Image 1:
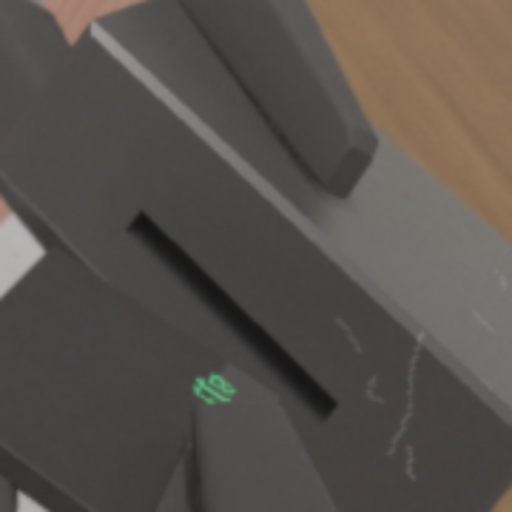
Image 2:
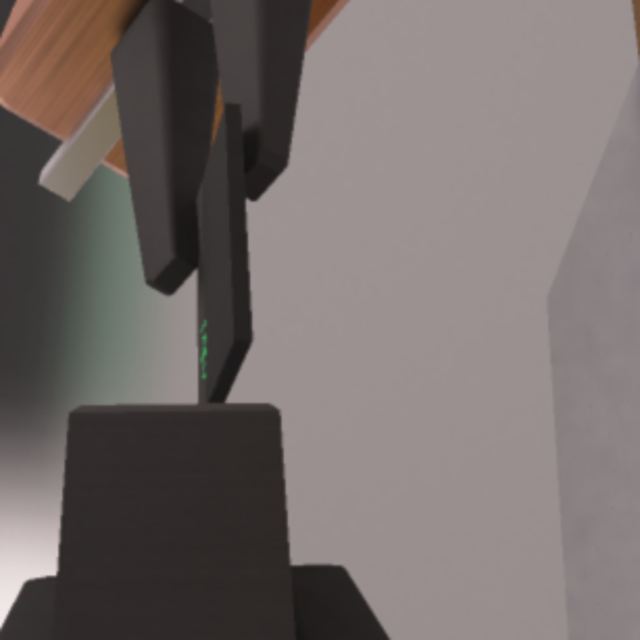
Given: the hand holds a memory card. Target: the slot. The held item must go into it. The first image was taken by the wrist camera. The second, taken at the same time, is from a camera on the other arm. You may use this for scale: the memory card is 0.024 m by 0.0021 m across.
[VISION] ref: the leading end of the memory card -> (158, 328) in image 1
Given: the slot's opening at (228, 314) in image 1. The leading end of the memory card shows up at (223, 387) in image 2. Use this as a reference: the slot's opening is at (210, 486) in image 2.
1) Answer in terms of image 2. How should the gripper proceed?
Tilt the memory card's rear end 3° nearer to the camera, pivoting on its leading end. Roll it 11° clockwise, as seen from its rear end. Move the memory card 1.8 mm to the left and 4.2 mm further from the camera. Then push it straight in.

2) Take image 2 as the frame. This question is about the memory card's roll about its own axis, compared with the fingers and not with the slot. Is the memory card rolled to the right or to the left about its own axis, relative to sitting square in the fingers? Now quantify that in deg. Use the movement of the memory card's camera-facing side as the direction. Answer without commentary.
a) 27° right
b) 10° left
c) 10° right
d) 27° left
d
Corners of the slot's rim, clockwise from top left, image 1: (141, 208), (339, 403), (321, 427), (124, 231)
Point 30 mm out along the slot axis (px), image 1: (139, 439)
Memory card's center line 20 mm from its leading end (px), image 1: (98, 422)
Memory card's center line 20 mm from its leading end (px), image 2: (219, 232)
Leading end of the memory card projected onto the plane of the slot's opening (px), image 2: (226, 475)
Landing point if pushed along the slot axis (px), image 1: (184, 297)

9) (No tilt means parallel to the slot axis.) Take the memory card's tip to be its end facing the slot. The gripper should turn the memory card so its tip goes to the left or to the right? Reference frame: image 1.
So the tip goes to the right.

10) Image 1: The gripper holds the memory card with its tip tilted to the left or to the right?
The tip is tilted to the left.
